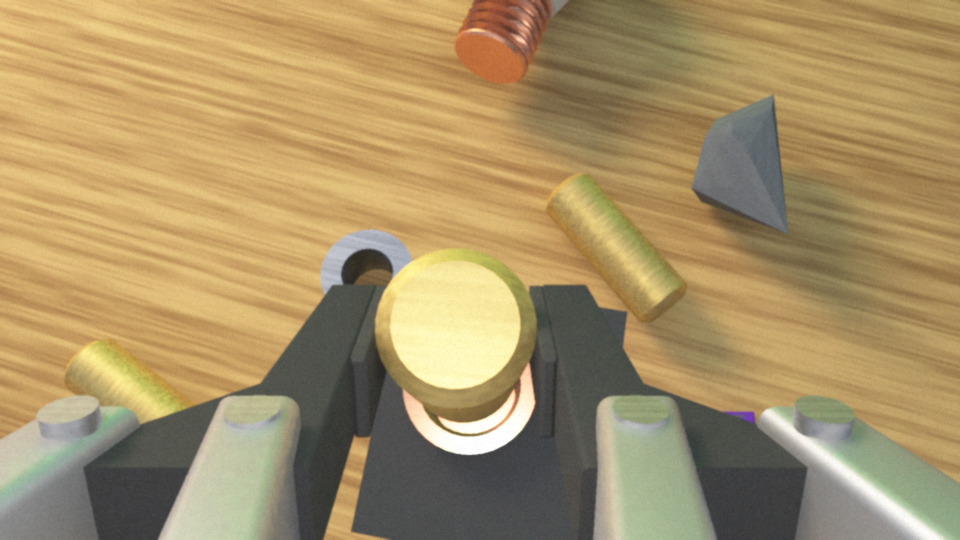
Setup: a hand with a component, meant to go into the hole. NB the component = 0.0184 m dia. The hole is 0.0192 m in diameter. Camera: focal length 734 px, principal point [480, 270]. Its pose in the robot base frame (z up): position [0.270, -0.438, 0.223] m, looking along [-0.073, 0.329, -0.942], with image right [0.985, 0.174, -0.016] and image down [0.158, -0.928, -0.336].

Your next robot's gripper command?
It's lined up and straight, so guide it straight in.
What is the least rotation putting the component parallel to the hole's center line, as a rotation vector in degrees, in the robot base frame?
[-1, -2, 0]
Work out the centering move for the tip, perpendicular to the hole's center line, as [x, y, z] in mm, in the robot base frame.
[0.0, -0.1, 0.0]
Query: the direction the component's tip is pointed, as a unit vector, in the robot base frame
[-0.03, 0.10, -0.99]
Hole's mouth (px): [469, 384]
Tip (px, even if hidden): [464, 370]
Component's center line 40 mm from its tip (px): [457, 336]
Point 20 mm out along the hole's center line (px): [464, 372]
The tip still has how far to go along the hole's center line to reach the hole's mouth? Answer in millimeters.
Unclear when looking along the axis: probably 14 to 30 mm. A look from the side would settle it.
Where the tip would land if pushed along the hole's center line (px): [469, 384]
